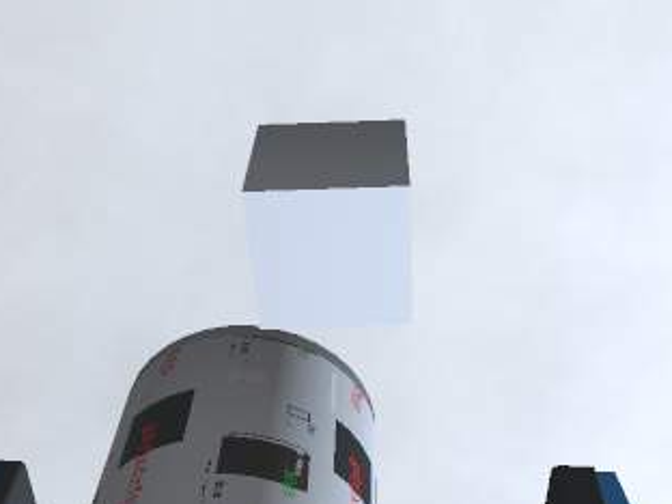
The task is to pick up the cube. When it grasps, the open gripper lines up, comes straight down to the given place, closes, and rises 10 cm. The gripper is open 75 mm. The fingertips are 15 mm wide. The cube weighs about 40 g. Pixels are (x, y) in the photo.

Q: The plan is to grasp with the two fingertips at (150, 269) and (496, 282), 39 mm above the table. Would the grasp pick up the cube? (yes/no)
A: no
